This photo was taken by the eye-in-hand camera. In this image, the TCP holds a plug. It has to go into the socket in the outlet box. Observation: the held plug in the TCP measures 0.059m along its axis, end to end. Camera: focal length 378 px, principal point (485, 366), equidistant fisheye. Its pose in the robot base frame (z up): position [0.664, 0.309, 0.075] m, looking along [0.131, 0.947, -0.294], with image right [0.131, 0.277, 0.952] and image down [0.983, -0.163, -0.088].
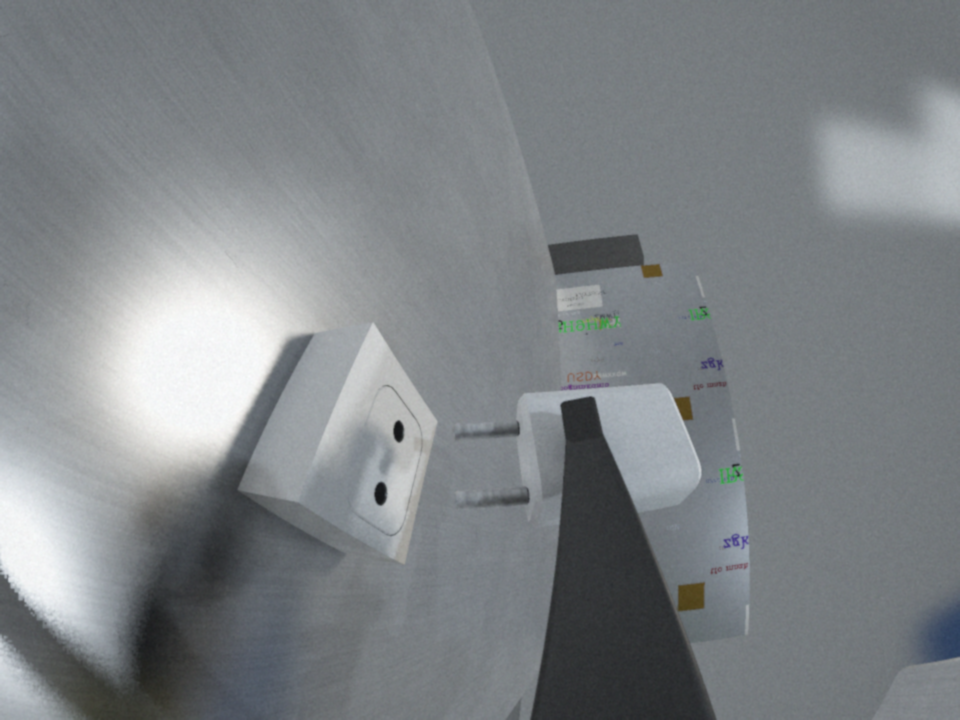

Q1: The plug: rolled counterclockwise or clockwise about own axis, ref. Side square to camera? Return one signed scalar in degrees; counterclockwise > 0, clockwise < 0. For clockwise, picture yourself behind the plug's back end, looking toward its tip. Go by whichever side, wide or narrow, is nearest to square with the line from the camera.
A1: -28
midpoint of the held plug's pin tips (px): (453, 464)
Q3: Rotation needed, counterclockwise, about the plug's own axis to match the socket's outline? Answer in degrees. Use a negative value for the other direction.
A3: 0
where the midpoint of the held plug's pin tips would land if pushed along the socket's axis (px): (388, 463)
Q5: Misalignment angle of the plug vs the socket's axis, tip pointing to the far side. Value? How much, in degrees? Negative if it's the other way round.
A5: -19
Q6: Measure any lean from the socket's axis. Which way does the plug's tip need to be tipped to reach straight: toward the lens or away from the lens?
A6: Away from the lens, by 19°.
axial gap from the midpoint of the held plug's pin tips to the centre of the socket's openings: 18.8 mm
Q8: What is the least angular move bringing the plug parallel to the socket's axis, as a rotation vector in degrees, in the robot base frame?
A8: [19, -5, 0]
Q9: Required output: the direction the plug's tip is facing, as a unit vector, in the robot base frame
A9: [-0.08, -0.33, -0.94]
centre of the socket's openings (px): (390, 461)
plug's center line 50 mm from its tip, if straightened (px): (667, 455)
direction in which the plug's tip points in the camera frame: [-1.00, 0.06, -0.04]
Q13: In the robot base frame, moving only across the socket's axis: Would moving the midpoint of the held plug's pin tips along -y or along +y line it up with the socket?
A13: +y
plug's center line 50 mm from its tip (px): (646, 446)
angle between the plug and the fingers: 94°
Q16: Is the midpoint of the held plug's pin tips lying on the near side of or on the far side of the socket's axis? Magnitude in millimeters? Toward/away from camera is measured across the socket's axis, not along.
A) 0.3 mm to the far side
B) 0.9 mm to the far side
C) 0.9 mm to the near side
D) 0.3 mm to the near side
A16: C
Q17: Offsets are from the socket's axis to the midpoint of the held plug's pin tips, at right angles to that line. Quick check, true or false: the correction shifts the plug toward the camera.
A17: False
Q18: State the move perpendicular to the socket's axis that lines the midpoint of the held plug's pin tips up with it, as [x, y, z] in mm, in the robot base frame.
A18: [-0.2, 1.0, 0.0]
